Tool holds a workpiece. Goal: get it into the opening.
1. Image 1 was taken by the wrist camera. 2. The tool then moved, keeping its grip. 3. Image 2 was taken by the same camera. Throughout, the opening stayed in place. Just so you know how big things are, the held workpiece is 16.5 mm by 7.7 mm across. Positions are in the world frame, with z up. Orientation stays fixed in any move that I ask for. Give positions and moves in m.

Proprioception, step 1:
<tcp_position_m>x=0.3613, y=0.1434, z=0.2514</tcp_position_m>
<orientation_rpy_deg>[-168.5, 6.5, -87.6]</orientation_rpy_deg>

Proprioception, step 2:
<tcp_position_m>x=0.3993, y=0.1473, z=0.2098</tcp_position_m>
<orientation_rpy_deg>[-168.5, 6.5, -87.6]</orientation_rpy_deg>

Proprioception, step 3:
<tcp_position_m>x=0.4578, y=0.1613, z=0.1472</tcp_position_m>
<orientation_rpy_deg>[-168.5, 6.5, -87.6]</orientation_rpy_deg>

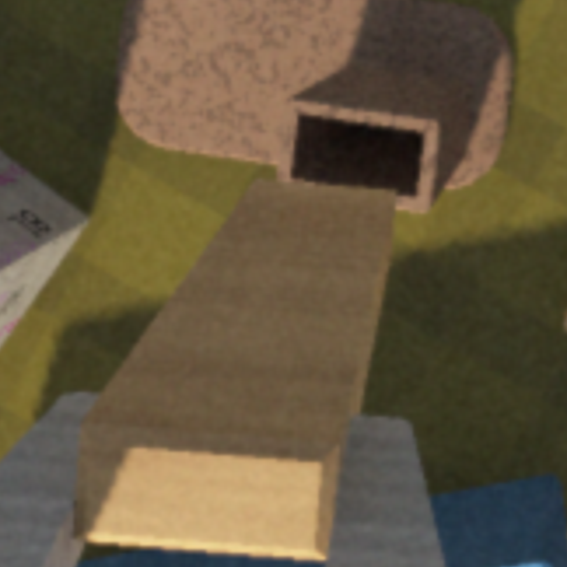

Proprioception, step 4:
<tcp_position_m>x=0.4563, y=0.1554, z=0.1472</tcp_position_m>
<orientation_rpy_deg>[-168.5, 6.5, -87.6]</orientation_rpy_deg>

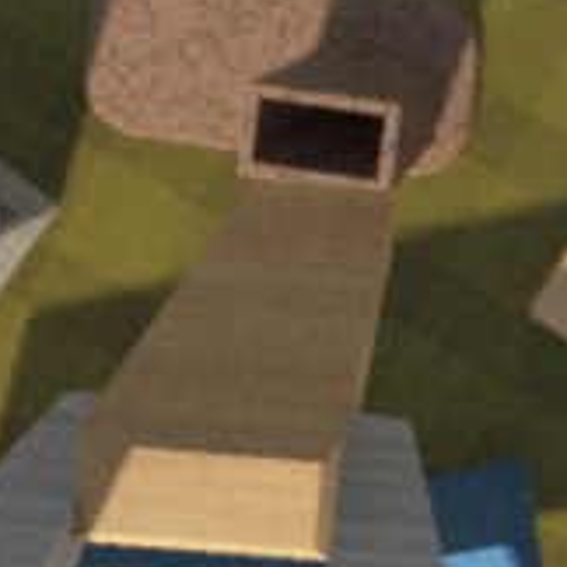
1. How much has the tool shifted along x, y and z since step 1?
x=0.0950, y=0.0120, z=-0.1042
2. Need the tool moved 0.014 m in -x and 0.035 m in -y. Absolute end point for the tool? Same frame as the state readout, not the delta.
x=0.4423, y=0.1204, z=0.1472
